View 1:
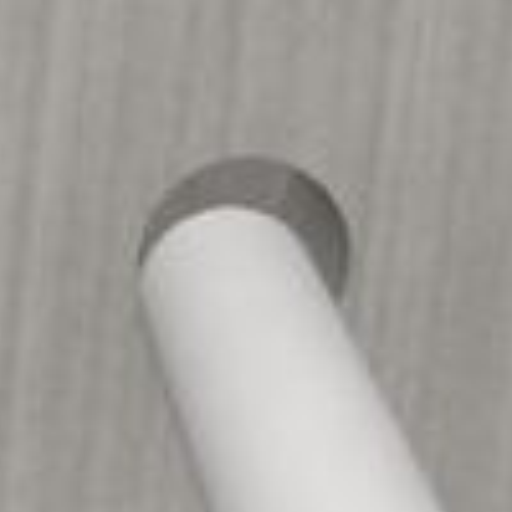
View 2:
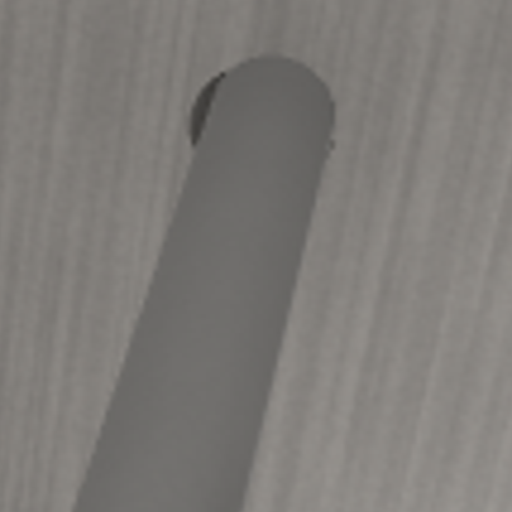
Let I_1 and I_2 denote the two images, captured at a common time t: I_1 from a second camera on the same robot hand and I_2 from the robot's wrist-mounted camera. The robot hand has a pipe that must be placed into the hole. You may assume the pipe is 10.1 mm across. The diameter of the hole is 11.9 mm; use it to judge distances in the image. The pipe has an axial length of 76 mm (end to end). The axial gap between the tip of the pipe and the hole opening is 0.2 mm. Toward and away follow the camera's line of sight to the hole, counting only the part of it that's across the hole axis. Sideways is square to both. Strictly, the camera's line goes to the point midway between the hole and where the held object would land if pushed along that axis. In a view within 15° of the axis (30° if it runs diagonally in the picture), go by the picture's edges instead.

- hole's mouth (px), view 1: (245, 260)
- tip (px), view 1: (227, 294)
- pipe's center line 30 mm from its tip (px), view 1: (305, 476)
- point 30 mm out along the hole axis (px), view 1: (326, 435)
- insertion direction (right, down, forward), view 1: [-0.23, -0.24, 0.94]
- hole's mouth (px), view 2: (260, 131)
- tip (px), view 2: (274, 112)
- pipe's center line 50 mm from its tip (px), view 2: (168, 480)
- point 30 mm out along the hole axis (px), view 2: (202, 330)
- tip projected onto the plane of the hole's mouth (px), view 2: (274, 111)
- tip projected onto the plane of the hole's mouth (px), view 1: (227, 294)
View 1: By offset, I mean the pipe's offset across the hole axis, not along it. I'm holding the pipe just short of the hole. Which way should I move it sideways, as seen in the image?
Right.
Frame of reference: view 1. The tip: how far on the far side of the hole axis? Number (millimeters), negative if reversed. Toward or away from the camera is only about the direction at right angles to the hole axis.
1
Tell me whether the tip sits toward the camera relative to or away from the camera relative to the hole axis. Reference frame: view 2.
toward
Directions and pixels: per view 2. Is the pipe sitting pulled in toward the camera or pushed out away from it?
Pulled in toward the camera, 2 mm.
